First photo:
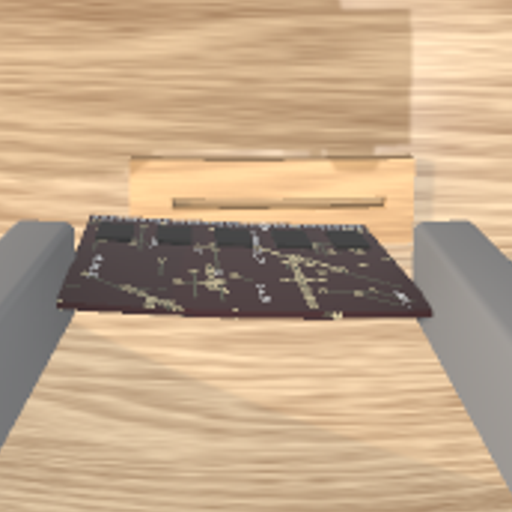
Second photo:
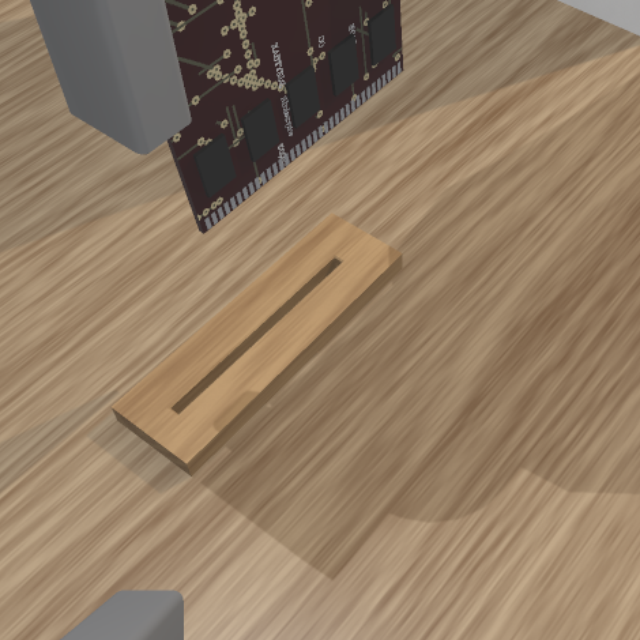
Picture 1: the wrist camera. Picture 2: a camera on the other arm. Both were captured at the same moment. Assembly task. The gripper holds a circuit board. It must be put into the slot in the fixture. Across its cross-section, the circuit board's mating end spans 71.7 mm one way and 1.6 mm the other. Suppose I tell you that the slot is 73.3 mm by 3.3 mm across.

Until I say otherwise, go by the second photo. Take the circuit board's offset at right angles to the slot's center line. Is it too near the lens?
No
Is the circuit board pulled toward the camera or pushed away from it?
pushed
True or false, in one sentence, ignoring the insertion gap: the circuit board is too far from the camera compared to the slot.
True, it is too far from the camera.
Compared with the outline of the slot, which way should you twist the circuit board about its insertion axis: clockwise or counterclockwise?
Twist it counterclockwise.
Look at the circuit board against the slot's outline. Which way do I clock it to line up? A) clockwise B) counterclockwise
B
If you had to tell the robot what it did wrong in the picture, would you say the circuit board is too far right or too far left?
I'd say it's too far right.
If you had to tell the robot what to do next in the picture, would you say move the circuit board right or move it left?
I'd say move it left.
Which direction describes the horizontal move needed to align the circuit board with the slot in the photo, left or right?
Left
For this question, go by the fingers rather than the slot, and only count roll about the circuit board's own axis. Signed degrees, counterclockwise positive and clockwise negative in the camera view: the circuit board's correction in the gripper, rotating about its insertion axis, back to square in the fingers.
3°
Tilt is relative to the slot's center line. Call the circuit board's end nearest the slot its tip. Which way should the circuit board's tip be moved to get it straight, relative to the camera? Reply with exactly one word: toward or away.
toward
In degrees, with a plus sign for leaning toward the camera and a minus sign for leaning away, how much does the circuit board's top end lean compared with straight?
+3°
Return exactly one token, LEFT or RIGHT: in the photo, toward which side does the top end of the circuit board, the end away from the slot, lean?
LEFT
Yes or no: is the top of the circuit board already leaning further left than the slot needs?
yes
